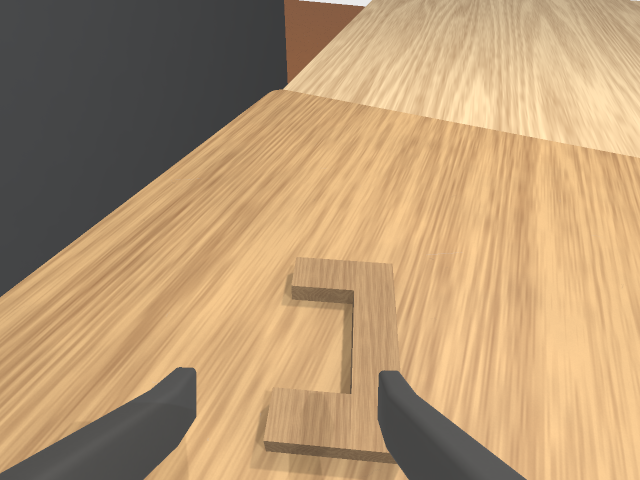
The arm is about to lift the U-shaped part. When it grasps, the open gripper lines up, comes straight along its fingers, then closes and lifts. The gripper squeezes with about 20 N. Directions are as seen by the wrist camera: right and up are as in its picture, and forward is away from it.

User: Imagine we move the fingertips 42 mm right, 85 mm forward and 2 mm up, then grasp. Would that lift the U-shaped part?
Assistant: Yes
